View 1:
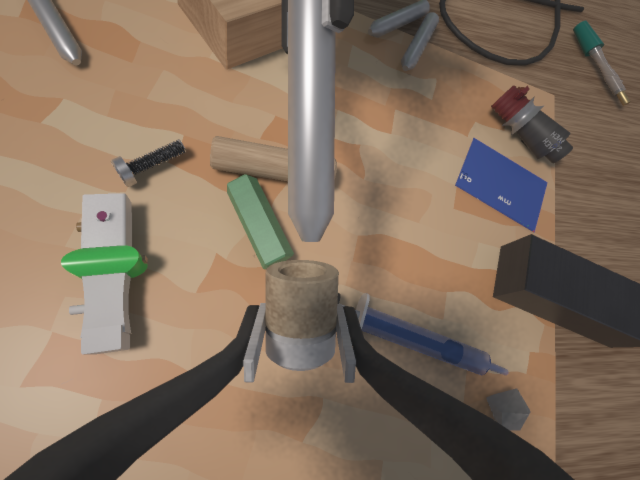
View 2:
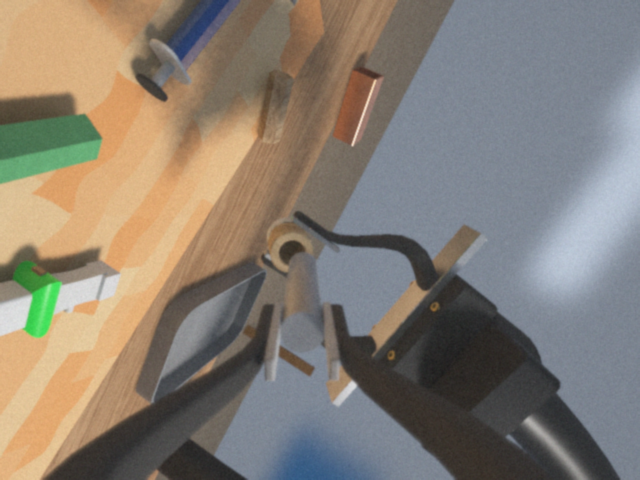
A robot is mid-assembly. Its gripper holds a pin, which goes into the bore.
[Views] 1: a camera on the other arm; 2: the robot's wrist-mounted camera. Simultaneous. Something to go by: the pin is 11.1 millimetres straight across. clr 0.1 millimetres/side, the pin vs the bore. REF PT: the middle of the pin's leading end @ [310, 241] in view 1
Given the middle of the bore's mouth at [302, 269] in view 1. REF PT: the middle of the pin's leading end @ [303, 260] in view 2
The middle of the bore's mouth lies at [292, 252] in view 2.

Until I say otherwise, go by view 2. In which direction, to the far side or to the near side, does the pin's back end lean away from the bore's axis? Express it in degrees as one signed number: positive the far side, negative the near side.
-8

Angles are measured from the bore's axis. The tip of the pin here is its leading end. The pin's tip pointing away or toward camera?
away

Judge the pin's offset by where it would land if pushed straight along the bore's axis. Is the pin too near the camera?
No

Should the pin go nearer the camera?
Yes

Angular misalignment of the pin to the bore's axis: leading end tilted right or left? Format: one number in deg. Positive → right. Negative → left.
7

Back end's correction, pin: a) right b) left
a
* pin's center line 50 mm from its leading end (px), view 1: [311, 29]
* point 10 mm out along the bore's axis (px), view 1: [303, 231]
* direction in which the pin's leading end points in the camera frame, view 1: [-0.01, 1.00, 0.05]
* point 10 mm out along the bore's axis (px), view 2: [295, 262]
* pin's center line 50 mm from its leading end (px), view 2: [302, 316]
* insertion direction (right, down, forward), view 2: [-0.20, -0.34, 0.92]
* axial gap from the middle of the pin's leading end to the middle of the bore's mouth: 8.2 mm
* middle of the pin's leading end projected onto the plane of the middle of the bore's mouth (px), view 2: [300, 253]
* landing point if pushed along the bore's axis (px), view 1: [310, 273]

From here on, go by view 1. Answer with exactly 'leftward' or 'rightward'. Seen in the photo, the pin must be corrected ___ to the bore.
leftward

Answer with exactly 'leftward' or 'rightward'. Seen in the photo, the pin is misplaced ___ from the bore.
rightward
